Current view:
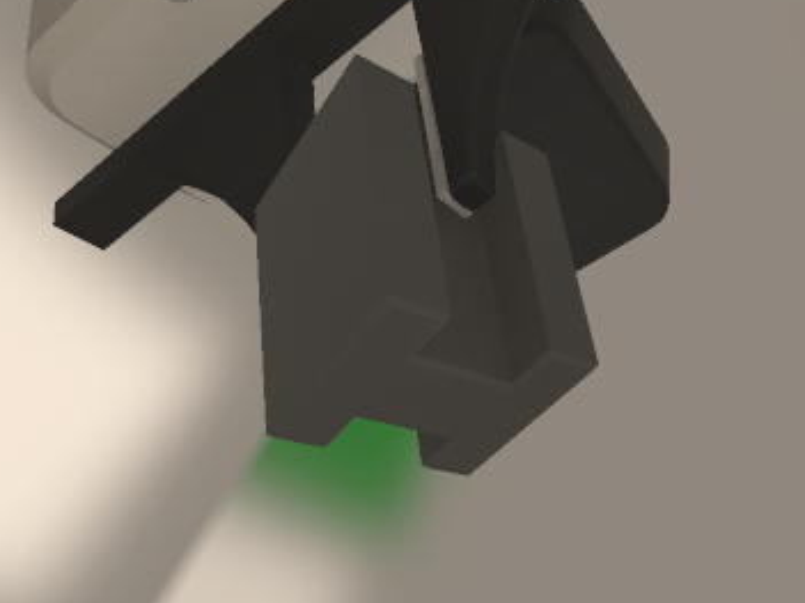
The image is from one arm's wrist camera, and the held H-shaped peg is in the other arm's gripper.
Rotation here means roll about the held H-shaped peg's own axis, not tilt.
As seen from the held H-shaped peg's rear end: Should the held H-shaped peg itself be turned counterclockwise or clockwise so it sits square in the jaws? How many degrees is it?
Counterclockwise, 16 degrees
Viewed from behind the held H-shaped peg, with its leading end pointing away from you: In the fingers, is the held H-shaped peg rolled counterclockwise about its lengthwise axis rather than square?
No
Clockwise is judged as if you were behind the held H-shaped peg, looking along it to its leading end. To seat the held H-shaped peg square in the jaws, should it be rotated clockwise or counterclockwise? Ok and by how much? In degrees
Counterclockwise, 16 degrees
